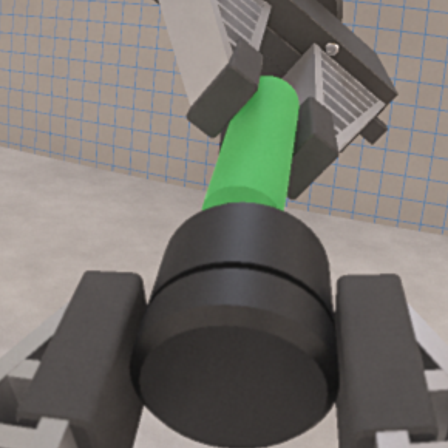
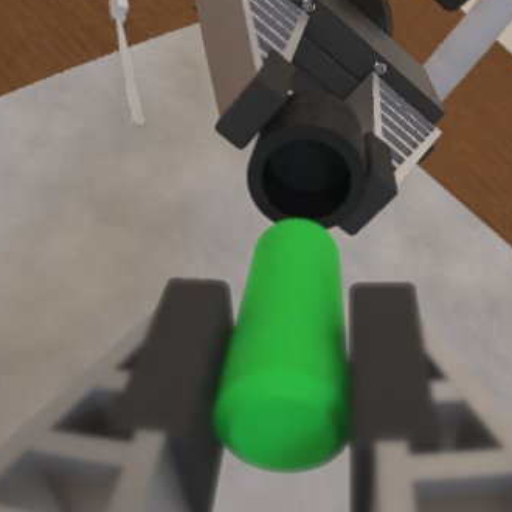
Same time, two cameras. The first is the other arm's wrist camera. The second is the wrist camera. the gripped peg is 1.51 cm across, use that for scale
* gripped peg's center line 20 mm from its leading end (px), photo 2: (292, 308)
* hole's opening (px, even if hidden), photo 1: (245, 274)
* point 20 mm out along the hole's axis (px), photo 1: (253, 208)
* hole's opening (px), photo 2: (306, 180)
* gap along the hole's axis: 20.4 mm
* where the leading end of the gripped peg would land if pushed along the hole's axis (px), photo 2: (303, 200)
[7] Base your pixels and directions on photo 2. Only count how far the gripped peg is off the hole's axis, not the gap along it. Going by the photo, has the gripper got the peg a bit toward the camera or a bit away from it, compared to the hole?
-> A bit away from the camera, 4.7 mm.
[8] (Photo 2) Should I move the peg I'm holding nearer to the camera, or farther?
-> I should move it nearer.
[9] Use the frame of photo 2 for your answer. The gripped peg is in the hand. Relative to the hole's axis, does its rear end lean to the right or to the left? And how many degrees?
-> 1° right
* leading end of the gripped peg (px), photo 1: (239, 225)
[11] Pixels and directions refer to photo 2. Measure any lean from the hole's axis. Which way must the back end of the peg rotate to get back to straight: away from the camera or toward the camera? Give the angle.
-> Away from the camera, 10°
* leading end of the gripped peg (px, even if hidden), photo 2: (296, 254)
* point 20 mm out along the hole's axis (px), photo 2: (299, 231)
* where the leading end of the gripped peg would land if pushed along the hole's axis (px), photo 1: (229, 295)
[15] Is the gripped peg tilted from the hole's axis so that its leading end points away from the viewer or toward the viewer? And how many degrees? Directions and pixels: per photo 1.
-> 9° away
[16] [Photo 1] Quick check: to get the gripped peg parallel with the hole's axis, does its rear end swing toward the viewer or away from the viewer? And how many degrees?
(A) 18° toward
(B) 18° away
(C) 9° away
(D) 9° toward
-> C
